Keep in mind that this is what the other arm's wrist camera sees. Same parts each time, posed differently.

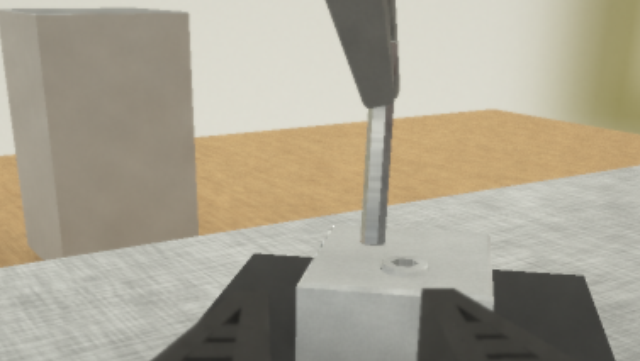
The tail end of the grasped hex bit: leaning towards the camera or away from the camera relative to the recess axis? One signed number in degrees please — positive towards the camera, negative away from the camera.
-12

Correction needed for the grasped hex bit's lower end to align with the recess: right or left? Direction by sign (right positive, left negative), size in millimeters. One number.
7.0

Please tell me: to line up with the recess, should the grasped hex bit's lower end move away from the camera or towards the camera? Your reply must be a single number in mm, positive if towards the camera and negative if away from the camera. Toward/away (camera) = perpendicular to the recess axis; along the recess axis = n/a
0.5
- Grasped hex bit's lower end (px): (372, 244)
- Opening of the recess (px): (404, 262)
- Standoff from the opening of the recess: 3.5 mm

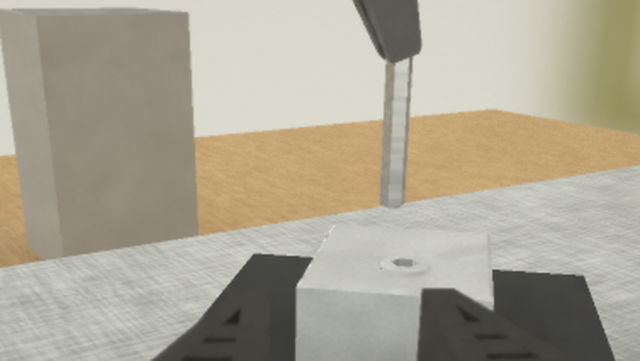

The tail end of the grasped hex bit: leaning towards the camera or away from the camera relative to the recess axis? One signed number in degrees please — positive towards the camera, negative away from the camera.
0

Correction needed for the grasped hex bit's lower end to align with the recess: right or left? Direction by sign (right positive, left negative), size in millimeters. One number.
3.4

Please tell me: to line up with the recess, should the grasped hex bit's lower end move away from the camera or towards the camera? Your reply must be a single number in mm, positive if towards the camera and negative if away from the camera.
-1.0
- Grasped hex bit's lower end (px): (391, 205)
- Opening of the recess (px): (404, 262)
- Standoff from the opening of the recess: 12.6 mm

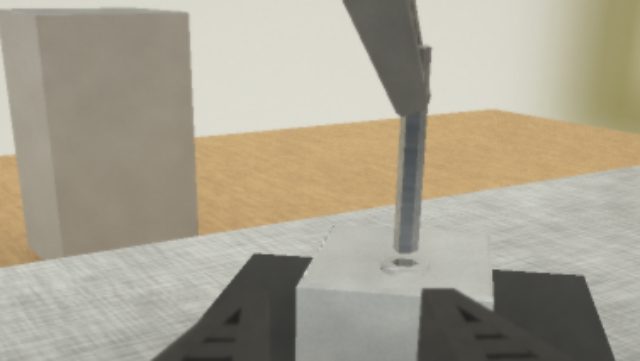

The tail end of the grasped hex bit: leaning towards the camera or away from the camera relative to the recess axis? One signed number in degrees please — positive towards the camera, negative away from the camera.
0

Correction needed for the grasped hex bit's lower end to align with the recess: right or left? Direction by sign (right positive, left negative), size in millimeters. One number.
0.0

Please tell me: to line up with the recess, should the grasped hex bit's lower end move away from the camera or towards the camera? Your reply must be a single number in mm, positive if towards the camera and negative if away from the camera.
0.0
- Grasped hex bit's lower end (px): (405, 250)
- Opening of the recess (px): (404, 262)
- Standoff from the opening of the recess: 2.7 mm

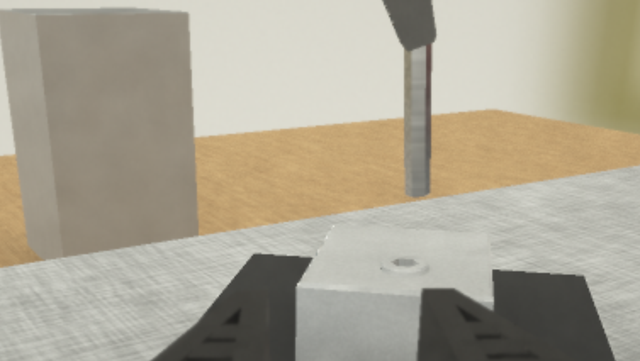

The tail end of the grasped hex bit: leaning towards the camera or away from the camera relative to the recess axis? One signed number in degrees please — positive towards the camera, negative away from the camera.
0

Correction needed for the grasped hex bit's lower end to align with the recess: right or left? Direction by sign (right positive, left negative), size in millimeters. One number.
-1.7

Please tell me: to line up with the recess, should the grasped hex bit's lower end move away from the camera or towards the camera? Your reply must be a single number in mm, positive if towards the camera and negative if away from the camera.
0.0
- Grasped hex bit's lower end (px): (417, 194)
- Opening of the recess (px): (404, 262)
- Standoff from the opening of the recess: 14.7 mm

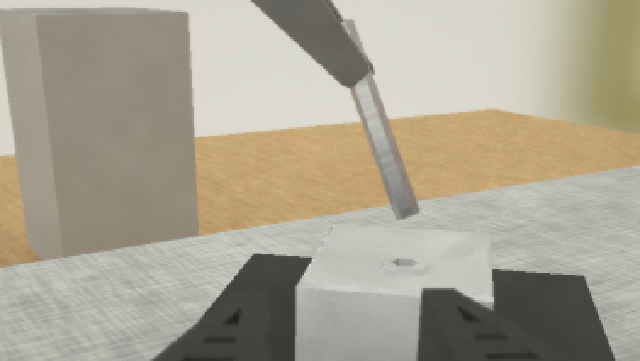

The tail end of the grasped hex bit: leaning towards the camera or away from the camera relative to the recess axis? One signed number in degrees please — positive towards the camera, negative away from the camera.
-12

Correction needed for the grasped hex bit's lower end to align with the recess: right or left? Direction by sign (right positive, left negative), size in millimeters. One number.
-0.2

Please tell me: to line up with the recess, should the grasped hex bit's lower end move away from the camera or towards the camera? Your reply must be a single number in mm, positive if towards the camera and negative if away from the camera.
-0.1
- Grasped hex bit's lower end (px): (408, 216)
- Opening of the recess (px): (404, 262)
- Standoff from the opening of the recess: 10.0 mm

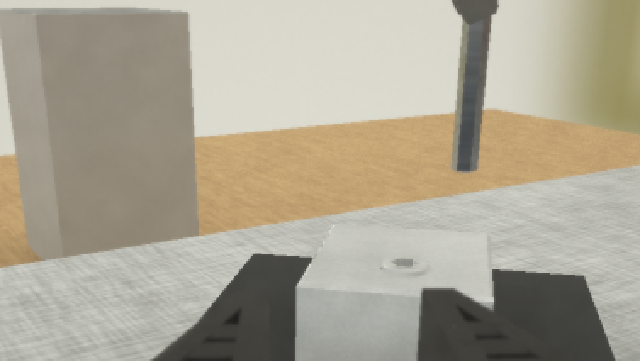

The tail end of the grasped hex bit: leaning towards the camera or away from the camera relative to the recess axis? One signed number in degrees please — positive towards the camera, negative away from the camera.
0

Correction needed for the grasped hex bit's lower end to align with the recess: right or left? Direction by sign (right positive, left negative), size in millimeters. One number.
-10.6

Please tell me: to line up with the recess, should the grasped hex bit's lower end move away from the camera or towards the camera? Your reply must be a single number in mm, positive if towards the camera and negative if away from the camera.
-0.2
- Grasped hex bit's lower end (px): (463, 170)
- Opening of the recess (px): (404, 262)
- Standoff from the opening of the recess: 20.1 mm

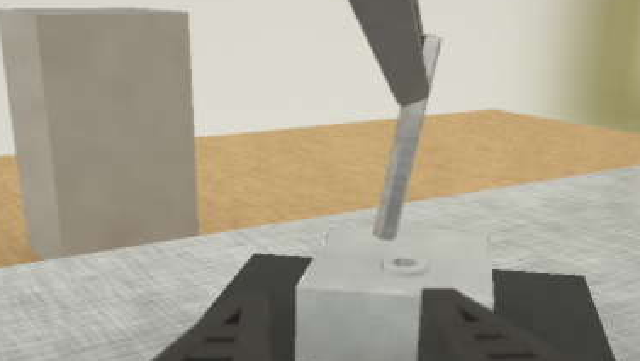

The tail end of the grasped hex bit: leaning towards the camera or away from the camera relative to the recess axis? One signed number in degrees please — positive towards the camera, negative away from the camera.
3

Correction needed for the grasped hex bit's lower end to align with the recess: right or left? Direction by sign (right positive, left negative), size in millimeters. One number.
4.7

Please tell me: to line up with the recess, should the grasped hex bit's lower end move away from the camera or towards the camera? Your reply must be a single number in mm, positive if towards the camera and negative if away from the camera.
1.5
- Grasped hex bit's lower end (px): (384, 236)
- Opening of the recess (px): (404, 262)
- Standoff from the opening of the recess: 5.1 mm

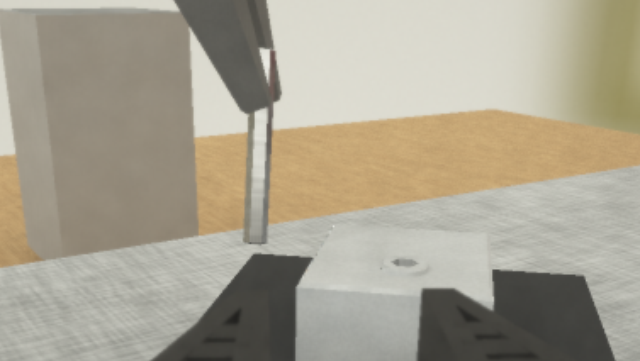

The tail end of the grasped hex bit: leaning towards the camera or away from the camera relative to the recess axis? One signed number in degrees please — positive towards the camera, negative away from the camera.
-13

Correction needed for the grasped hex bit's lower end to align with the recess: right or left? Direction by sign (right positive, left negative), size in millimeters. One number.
32.4

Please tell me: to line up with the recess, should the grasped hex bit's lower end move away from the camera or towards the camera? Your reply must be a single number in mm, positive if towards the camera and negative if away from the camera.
6.1
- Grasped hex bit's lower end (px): (254, 243)
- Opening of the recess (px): (404, 262)
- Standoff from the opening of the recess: 1.7 mm
